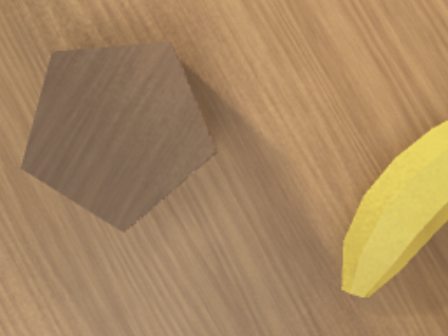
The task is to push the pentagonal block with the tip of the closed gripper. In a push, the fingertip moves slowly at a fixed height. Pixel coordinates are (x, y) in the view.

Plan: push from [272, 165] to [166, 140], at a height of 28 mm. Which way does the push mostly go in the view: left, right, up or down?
left

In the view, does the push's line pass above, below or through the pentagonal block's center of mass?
Through it

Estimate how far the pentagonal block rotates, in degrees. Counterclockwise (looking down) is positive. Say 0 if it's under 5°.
0
